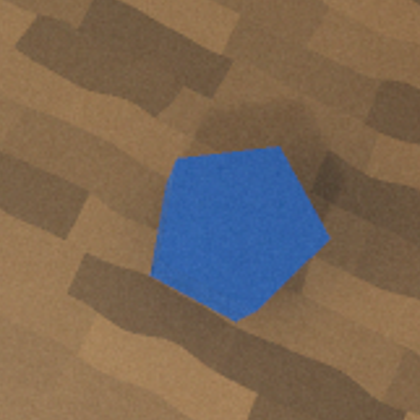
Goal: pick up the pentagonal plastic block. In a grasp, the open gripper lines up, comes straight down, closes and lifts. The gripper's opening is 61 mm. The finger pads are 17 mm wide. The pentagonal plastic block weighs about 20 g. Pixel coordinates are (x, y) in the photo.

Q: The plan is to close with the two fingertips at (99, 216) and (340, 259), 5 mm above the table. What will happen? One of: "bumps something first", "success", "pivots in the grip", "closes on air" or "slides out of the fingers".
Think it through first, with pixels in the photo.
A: Way in: clear.
The fingers overlap it by 17 mm from their tips.
Width at the pads: 37 mm
Once gripped, the pads press on it head-on.
Weight: about 20 g
Center of mass: (230, 232), 1 mm horizontally from the middle of where it's gripped
The pads can hold that.
Answer: success
